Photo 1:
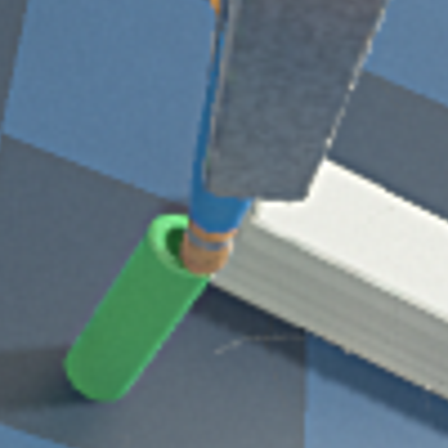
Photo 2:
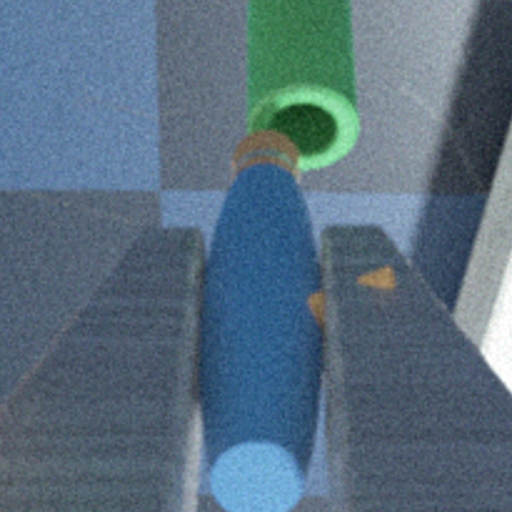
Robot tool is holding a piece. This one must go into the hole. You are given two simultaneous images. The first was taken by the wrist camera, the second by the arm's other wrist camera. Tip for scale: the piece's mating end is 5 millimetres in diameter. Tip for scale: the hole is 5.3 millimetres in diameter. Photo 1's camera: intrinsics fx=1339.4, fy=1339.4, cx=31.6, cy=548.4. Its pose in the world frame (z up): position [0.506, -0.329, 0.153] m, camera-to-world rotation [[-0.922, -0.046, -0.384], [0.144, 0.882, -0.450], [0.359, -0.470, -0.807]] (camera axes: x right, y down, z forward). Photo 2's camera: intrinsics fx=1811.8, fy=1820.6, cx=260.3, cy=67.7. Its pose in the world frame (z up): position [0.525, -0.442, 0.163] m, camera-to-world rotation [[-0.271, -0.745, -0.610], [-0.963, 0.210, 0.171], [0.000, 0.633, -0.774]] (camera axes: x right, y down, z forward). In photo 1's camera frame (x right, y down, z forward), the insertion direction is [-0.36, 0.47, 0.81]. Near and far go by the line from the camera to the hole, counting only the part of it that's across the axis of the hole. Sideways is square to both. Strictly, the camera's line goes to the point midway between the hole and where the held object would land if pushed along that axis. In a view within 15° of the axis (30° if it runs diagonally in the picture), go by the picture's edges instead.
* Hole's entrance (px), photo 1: (186, 243)
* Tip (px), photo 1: (200, 263)
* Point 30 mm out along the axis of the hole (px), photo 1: (337, 25)
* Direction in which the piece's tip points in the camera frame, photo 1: [-0.10, 0.52, 0.85]
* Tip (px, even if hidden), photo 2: (266, 151)
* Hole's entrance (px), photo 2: (302, 131)
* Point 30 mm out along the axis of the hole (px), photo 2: (311, 442)
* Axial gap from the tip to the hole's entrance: 1 mm
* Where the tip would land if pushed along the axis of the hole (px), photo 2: (266, 146)
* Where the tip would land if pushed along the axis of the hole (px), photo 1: (198, 267)

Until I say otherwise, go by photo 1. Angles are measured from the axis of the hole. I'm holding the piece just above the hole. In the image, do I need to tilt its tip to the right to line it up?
No

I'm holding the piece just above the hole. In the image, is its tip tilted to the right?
Yes

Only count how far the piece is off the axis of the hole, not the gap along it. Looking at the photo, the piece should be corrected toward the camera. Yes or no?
No

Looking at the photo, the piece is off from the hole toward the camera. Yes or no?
Yes
